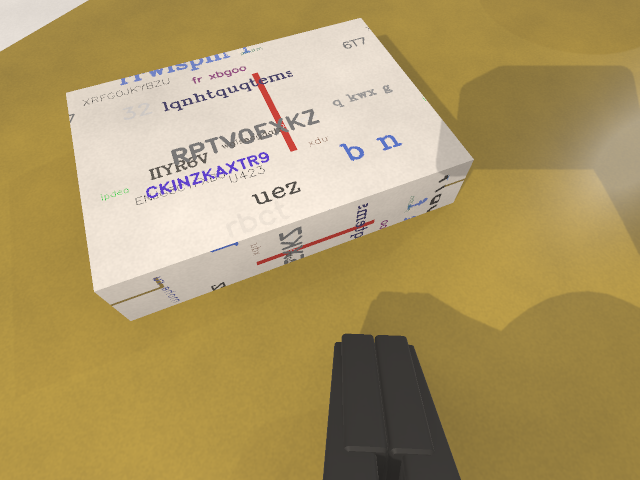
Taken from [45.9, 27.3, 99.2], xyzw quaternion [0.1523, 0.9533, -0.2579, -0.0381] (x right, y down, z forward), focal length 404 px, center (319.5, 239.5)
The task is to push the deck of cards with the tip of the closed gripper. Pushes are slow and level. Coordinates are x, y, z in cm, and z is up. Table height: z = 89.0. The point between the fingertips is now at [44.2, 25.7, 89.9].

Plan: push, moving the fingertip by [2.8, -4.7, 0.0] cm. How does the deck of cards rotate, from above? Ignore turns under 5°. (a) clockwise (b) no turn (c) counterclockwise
a
